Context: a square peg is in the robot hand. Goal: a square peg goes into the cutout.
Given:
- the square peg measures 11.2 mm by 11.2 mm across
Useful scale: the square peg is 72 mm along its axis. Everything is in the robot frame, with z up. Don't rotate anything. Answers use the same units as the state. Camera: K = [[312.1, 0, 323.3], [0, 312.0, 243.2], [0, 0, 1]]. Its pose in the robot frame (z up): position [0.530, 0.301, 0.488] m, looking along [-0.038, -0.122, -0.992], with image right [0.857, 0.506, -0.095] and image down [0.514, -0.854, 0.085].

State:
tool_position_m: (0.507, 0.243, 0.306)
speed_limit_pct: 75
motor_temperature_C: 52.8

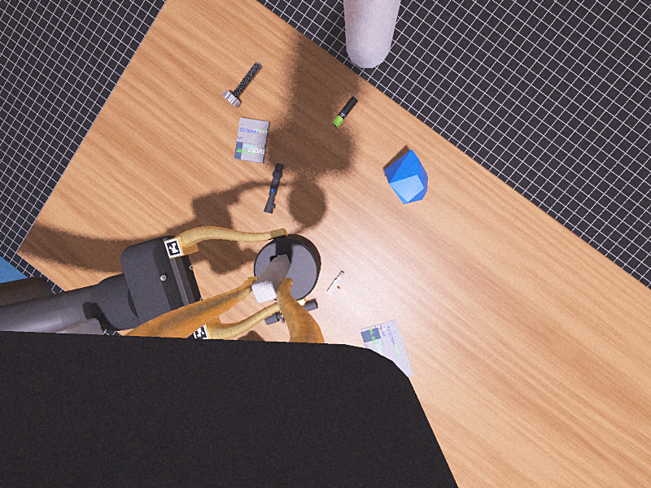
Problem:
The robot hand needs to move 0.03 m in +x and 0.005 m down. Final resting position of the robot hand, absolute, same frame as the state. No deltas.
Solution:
(0.537, 0.243, 0.301)

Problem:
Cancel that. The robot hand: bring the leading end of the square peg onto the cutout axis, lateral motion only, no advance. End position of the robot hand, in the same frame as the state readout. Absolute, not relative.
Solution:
(0.504, 0.239, 0.306)
